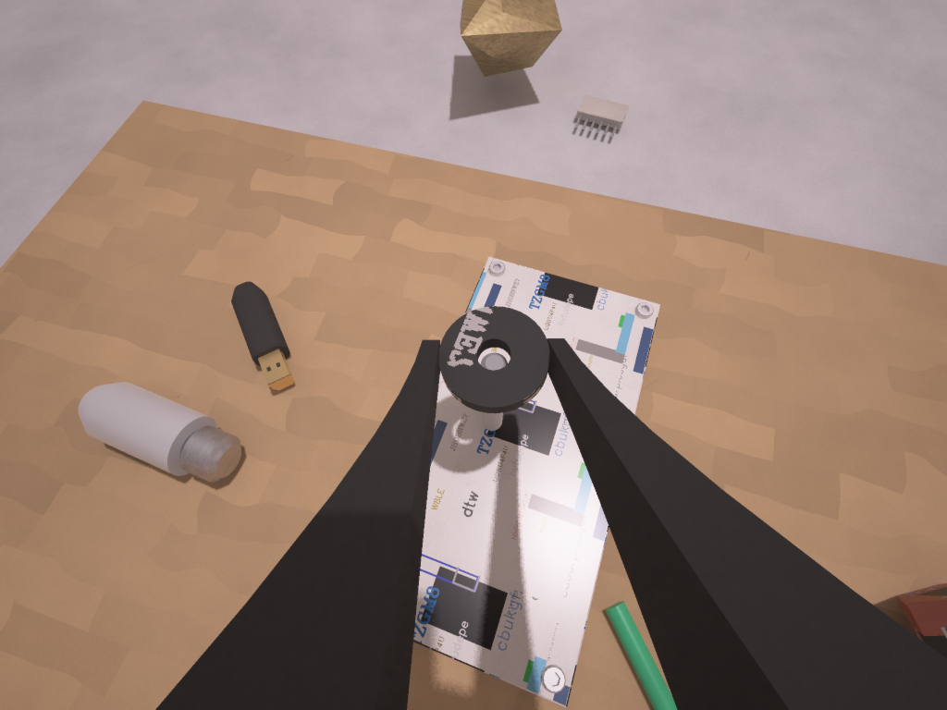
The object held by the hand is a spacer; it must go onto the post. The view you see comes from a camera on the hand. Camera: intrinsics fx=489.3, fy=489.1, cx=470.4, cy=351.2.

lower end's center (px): (494, 362)
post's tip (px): (494, 363)
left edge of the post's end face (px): (485, 362)
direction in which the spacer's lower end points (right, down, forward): [0.07, 0.43, 0.90]
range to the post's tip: 12.5 cm
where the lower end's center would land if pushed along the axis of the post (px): (494, 363)

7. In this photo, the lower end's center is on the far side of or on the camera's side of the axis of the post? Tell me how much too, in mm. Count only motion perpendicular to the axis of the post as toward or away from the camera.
0 mm
